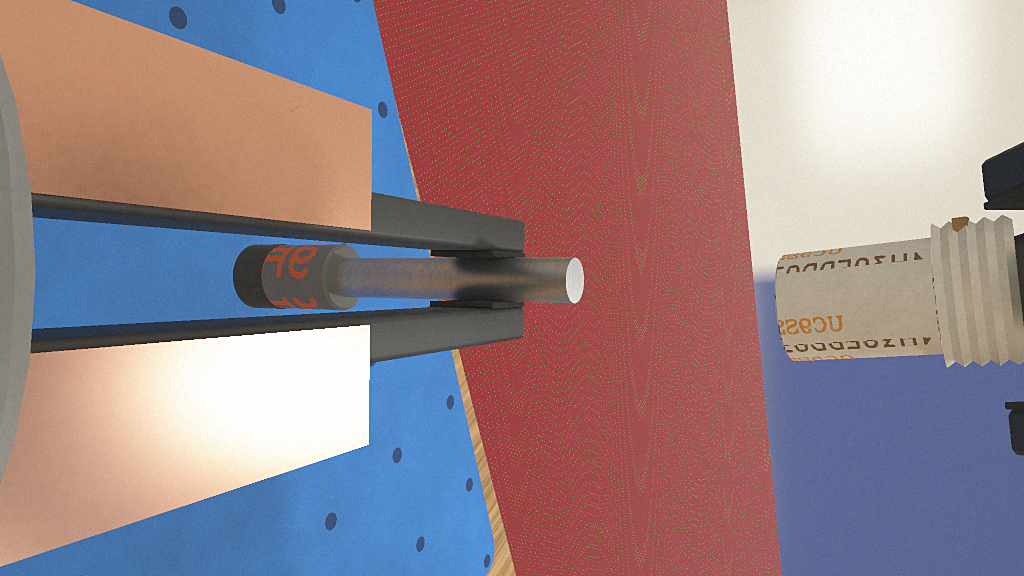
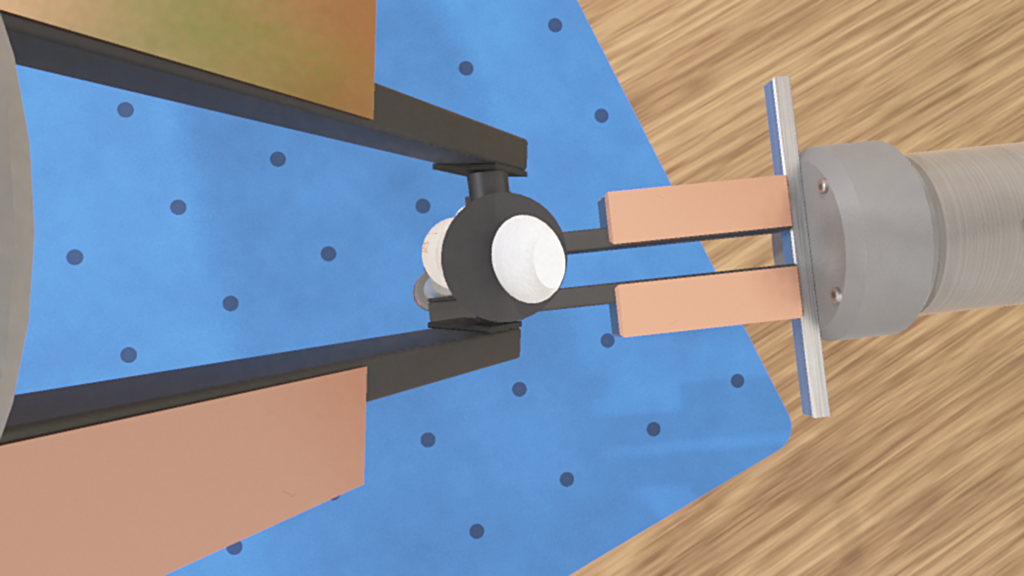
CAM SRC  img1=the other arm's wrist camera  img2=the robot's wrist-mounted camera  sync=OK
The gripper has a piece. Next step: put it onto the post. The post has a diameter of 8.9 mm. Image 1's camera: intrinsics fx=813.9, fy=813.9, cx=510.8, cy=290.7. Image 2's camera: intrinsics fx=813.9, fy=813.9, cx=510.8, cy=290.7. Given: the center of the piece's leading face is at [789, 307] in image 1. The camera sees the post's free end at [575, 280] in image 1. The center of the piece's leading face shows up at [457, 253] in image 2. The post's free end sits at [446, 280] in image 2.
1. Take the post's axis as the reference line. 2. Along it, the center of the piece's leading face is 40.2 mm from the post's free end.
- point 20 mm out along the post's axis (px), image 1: [675, 281]
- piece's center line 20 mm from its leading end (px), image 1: [918, 297]
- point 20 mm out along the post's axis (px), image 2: [450, 275]
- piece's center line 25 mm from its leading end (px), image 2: [477, 255]
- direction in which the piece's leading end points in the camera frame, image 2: [-0.24, -0.06, 0.97]
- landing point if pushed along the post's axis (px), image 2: [447, 266]
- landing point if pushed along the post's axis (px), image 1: [573, 302]
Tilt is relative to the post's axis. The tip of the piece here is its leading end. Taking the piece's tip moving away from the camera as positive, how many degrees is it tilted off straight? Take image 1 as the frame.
5°
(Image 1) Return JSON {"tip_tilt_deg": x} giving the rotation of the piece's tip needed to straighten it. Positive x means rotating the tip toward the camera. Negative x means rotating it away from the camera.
{"tip_tilt_deg": 5}
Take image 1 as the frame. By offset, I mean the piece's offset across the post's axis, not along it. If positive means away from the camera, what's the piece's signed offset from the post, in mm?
-1 mm
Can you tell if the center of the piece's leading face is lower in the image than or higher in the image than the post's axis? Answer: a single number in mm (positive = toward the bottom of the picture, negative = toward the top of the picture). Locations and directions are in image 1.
4
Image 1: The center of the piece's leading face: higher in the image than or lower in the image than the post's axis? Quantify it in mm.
4 mm lower
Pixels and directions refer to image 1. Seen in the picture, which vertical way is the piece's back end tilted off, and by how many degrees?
Up, 6°
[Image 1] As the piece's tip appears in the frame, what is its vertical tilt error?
Tip tilted down
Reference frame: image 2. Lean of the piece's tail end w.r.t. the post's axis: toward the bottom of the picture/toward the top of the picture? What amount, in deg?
6° down
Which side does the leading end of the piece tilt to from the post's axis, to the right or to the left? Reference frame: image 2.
left
